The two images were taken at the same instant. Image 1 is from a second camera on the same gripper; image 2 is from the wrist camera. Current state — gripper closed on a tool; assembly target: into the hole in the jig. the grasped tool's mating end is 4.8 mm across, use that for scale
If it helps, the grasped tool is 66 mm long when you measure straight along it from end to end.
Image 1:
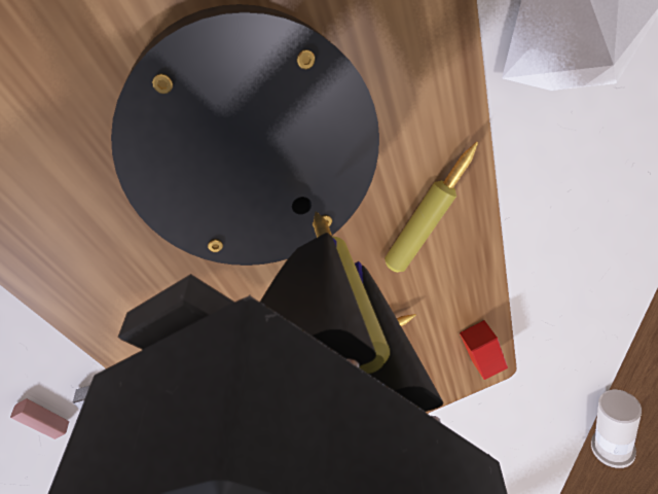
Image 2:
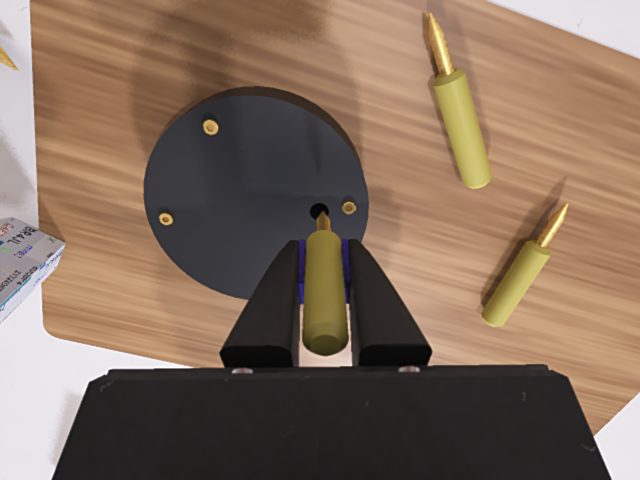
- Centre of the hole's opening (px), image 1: (301, 205)
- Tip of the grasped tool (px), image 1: (315, 212)
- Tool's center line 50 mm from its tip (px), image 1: (352, 315)
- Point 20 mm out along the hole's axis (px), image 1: (313, 236)
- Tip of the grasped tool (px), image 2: (322, 211)
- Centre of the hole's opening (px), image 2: (319, 211)
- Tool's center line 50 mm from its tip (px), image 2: (324, 301)
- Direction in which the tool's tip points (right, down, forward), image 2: [0.01, -0.54, 0.84]
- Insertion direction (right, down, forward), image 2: [0.01, -0.51, 0.86]
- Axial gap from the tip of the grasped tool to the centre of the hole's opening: 7 mm
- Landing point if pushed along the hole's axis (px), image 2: (322, 203)
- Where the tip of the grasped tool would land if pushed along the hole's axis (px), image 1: (311, 201)

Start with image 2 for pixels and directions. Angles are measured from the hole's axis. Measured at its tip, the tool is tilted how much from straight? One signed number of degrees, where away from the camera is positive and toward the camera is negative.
-2.3°

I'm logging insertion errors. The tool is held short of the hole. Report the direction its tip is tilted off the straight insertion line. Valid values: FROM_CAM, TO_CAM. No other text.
TO_CAM

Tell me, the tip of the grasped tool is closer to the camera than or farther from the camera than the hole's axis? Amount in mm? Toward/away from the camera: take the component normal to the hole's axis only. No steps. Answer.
Closer, 4 mm

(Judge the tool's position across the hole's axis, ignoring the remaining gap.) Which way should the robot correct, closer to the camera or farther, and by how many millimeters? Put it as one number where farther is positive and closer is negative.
+4 mm
